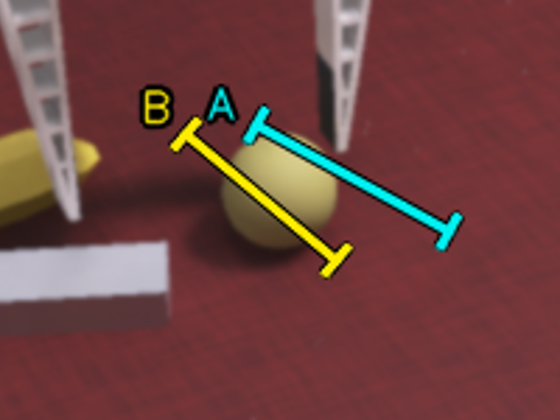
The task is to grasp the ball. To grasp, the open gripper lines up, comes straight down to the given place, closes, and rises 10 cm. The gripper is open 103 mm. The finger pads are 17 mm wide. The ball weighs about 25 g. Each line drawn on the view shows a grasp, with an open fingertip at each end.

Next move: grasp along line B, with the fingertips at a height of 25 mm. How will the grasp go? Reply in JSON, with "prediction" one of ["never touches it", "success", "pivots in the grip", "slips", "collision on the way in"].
{"prediction": "success"}
